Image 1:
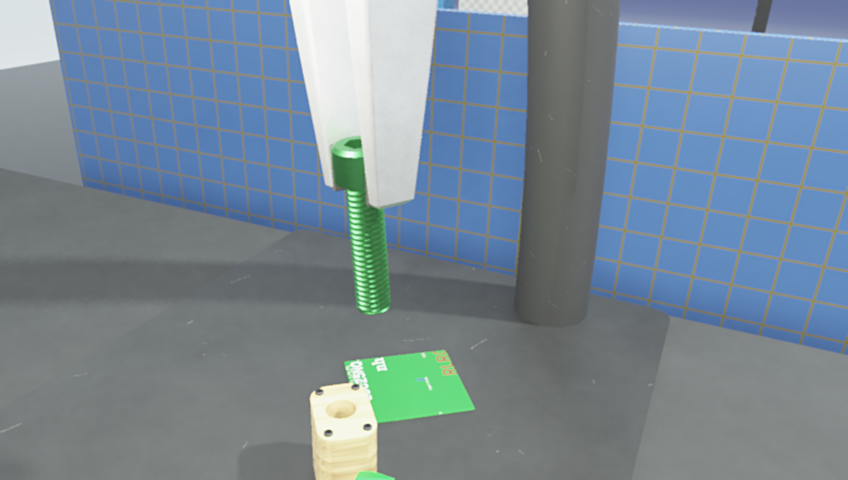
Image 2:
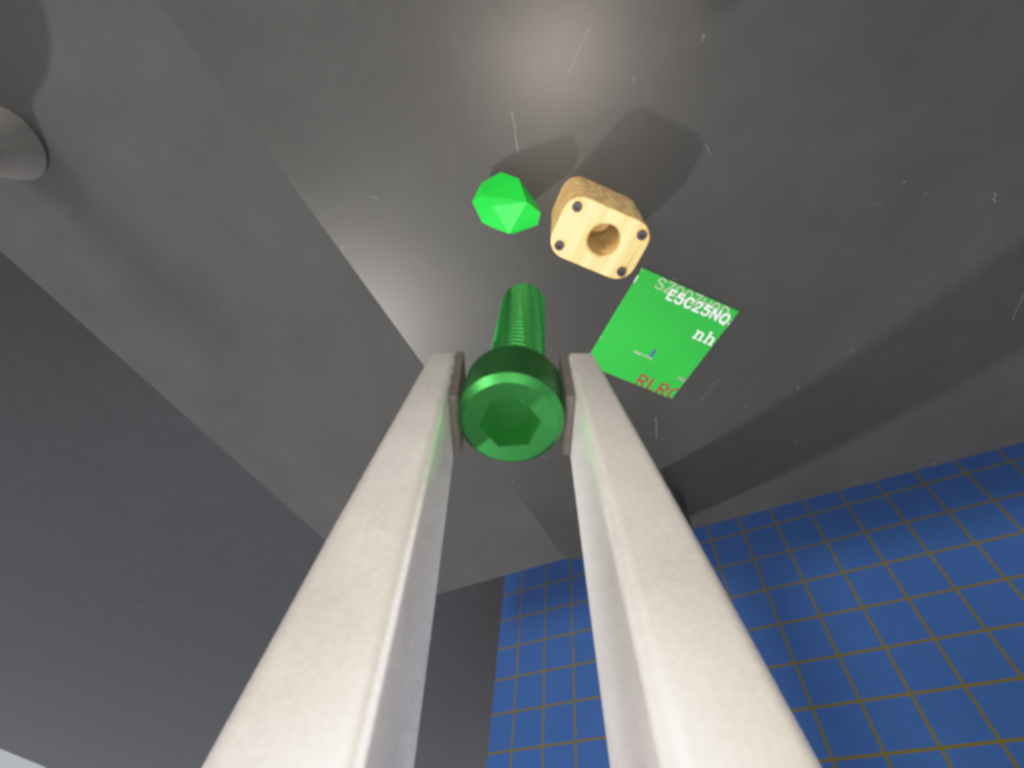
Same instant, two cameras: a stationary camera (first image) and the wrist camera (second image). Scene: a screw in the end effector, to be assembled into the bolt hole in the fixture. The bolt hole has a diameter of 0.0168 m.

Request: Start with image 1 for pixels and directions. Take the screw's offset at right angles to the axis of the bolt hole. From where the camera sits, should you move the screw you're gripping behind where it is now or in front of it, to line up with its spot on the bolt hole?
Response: Behind
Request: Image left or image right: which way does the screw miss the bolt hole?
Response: Image right
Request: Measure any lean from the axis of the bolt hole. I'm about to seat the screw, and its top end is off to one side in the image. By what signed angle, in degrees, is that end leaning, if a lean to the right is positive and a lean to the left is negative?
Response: -4°
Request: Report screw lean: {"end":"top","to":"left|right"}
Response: {"end":"top","to":"left"}
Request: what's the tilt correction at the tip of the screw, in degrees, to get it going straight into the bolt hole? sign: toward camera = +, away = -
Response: +2°
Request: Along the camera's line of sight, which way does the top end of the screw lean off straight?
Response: Toward the camera
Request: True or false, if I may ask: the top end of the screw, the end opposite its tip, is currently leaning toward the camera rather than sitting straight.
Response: True
